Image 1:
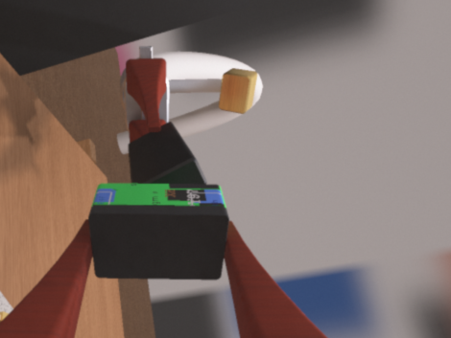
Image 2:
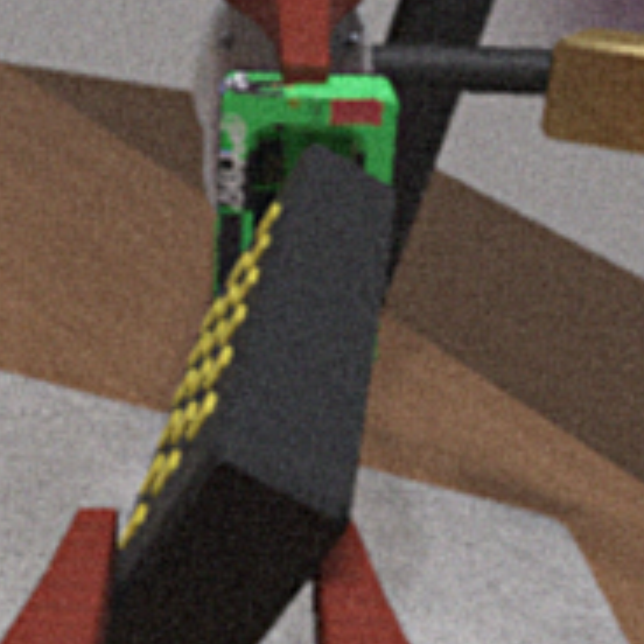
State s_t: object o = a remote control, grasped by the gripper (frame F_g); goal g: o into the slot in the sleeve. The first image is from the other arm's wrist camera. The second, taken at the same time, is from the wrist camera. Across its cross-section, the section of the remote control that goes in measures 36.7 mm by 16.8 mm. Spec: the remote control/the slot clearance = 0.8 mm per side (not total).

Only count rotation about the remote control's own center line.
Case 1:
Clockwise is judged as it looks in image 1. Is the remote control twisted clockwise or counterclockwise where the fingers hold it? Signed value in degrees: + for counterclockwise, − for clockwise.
+26
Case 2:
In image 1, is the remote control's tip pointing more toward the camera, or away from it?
toward
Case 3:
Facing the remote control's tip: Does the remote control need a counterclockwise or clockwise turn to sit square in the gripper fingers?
clockwise
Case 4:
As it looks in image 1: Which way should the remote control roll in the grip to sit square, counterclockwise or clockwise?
clockwise
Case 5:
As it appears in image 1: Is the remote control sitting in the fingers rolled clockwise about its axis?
no
